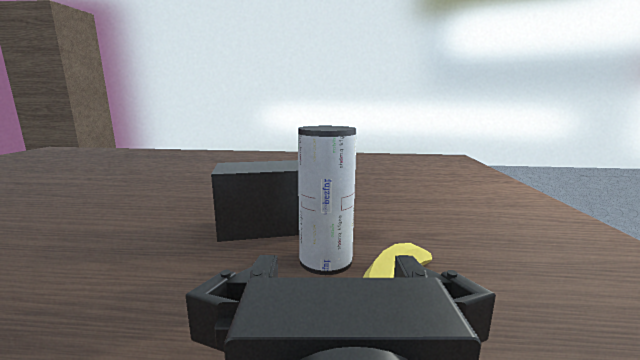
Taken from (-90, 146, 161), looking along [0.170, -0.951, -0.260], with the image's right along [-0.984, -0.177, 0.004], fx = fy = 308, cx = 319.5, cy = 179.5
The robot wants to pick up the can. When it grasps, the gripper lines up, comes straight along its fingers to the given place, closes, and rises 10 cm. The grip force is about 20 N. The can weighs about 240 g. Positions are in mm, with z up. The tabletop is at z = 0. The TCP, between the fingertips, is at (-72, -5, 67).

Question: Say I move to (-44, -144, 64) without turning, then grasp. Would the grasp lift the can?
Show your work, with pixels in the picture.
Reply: Open fingertips: (293, 197) and (357, 197)
Their height above the table: 64 mm
Way in: clear.
The fingers overlap it by 39 mm from their tips.
Width at the pads: 52 mm
Once gripped, the pads press on it head-on.
Weight: about 240 g
Center of mass: (326, 198)
The pads can hold that.
Answer: Yes

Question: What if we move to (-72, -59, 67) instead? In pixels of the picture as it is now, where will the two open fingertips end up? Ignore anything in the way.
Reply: (301, 231) and (389, 232)

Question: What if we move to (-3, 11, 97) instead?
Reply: (138, 224) and (262, 224)

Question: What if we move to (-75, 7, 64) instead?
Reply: (276, 290) and (400, 290)

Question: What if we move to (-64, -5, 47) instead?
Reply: (265, 301) and (377, 301)

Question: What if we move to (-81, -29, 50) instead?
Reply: (303, 277) and (404, 277)

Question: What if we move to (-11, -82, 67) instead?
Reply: (236, 214) and (313, 214)

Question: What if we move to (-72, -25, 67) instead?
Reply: (288, 254) and (392, 254)

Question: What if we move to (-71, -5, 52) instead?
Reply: (276, 295) and (389, 295)
